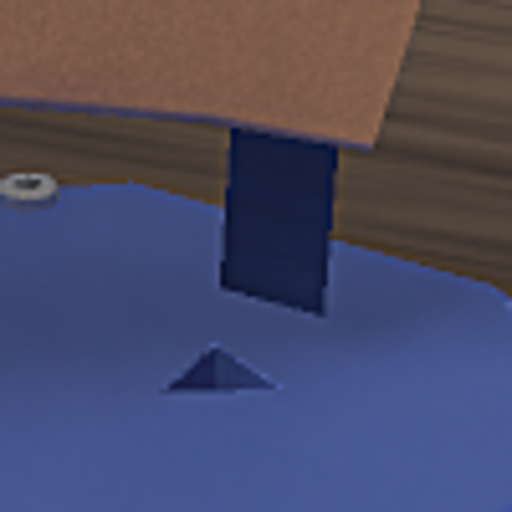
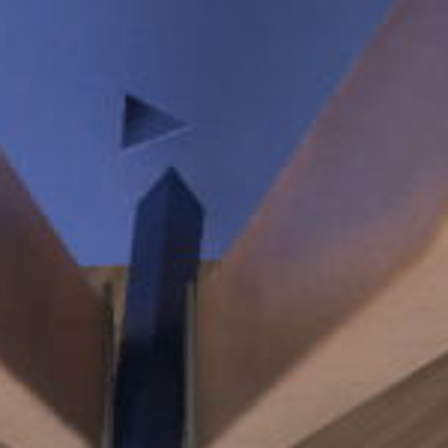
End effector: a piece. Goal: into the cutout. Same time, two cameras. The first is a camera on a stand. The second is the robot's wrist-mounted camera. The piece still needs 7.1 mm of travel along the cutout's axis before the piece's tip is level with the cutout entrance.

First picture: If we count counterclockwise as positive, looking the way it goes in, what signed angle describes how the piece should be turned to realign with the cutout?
26°
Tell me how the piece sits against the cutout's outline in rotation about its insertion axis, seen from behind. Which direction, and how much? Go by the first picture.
Clockwise, 26 degrees
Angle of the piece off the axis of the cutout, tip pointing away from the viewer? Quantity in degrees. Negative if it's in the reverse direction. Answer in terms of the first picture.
6
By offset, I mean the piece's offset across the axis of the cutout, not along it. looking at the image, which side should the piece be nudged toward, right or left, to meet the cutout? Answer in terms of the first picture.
left
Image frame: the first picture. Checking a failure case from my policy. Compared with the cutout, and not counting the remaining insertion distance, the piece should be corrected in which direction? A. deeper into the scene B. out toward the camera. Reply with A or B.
B
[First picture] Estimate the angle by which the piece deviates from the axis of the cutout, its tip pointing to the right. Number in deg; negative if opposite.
-4
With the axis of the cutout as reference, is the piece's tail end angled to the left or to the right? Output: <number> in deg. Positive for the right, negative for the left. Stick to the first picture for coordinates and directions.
4
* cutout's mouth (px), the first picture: (219, 373)
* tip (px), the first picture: (283, 287)
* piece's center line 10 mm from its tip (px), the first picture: (290, 199)
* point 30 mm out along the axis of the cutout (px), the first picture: (217, 86)
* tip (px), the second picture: (171, 193)
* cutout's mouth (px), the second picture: (145, 125)
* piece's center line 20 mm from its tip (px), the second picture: (159, 301)
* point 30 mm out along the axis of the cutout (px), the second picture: (150, 284)
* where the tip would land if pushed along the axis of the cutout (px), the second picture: (169, 158)
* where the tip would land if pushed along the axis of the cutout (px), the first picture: (283, 352)
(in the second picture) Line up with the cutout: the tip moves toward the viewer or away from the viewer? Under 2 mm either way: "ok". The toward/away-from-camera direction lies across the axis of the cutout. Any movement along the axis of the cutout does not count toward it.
toward
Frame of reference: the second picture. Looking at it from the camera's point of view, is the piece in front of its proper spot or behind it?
behind
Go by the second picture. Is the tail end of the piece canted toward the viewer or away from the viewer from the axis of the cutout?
away
